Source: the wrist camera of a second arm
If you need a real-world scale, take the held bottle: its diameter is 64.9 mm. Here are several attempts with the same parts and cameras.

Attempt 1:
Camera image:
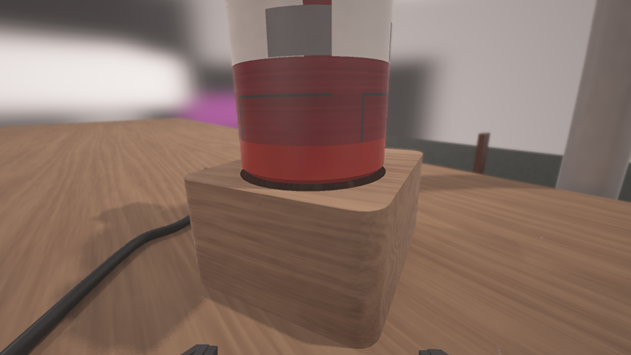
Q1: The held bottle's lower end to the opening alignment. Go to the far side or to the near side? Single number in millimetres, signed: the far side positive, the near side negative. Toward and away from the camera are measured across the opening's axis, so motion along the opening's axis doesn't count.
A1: 0.0
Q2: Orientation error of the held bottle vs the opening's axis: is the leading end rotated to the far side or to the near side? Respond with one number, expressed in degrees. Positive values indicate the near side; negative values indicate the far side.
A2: 0
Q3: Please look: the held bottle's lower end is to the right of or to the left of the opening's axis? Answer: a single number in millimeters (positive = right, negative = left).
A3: 0.0
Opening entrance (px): (313, 168)
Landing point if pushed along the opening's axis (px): (313, 168)
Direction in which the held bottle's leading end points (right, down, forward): [0.02, 0.96, 0.28]

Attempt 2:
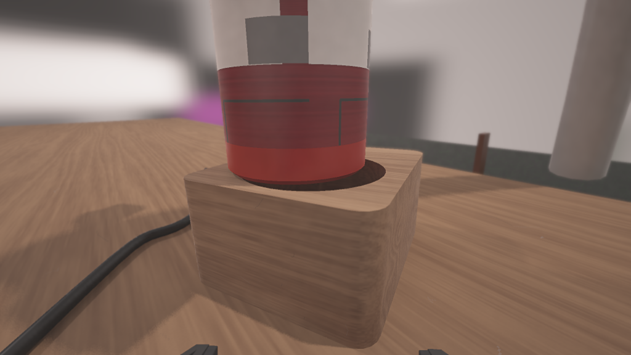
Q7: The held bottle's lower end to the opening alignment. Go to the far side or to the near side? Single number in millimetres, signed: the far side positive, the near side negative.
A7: -4.8
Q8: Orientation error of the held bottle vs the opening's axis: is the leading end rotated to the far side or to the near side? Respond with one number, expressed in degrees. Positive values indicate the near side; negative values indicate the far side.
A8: -1
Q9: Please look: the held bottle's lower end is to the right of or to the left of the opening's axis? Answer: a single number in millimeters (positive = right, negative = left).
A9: -7.4
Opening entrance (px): (313, 168)
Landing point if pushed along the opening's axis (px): (297, 166)
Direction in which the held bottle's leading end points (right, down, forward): [0.01, 0.96, 0.29]

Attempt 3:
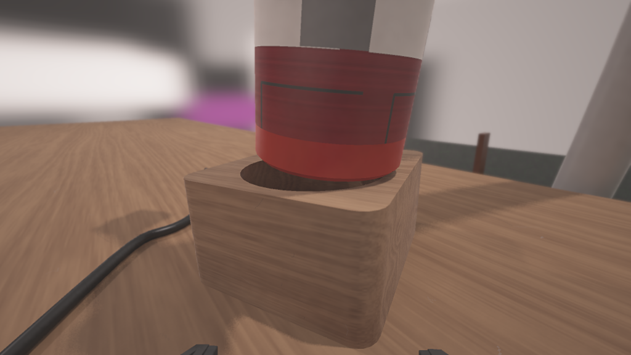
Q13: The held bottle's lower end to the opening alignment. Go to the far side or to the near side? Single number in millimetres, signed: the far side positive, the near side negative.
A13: 1.0
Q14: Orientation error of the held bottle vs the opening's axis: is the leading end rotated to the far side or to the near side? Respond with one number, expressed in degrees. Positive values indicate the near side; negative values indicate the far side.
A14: -6
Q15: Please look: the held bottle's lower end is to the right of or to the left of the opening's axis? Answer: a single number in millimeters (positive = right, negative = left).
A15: 6.8
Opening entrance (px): (313, 168)
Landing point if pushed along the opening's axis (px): (327, 168)
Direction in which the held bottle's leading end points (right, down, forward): [-0.07, 0.92, 0.38]

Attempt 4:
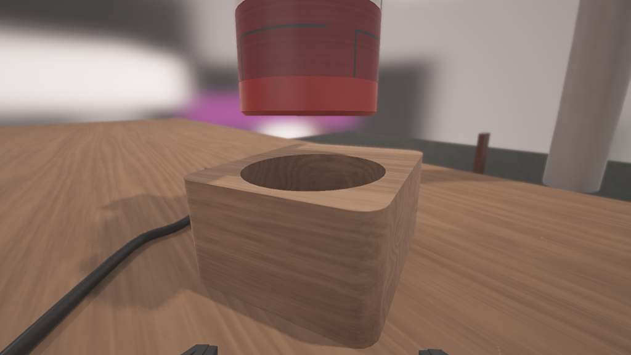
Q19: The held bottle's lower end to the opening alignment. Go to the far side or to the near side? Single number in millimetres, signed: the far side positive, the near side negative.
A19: -11.9
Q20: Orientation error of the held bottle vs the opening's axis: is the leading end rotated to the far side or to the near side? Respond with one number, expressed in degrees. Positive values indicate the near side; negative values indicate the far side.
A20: 3
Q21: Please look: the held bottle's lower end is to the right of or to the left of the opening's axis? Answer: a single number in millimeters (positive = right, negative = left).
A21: -1.5
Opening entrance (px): (313, 168)
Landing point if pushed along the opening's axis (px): (309, 162)
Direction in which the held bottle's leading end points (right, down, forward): [0.00, 0.97, 0.22]
